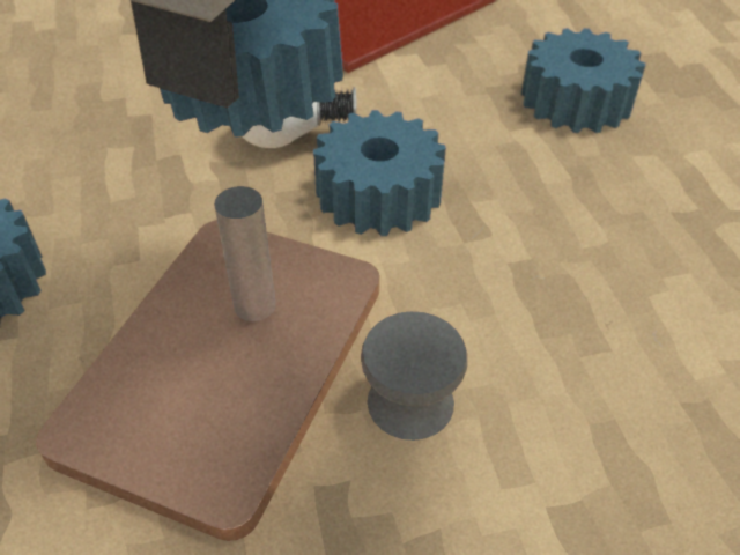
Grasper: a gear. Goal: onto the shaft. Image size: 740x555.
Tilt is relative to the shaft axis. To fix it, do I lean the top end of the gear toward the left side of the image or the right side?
Right side

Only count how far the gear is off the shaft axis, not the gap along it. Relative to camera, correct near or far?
Near

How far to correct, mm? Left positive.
7.7 mm
